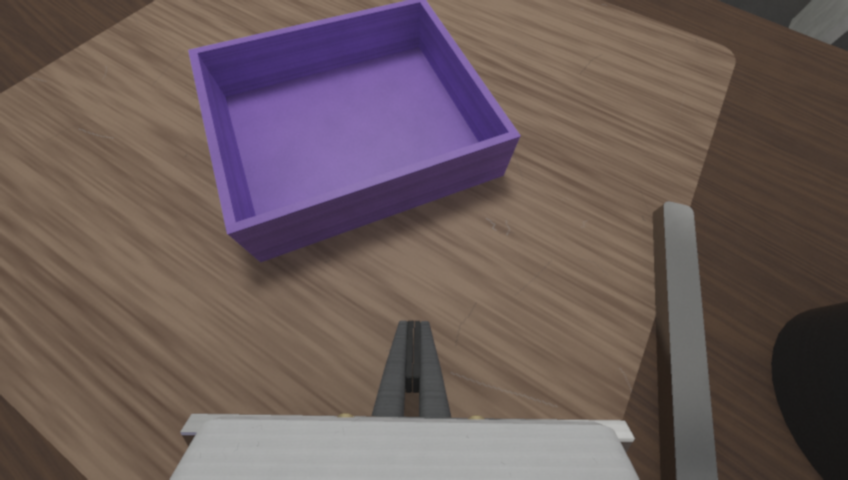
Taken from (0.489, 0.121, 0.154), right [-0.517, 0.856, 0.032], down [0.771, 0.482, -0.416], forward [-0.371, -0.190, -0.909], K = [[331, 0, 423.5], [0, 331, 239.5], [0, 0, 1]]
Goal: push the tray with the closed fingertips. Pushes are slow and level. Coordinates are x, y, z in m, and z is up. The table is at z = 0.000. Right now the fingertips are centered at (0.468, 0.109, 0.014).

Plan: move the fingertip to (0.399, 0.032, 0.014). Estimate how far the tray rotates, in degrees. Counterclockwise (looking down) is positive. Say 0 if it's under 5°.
0

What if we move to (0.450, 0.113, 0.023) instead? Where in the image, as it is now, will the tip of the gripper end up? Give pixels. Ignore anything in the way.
(446, 290)

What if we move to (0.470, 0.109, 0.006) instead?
(411, 333)

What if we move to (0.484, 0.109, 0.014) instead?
(392, 363)

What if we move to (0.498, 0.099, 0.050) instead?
(329, 378)
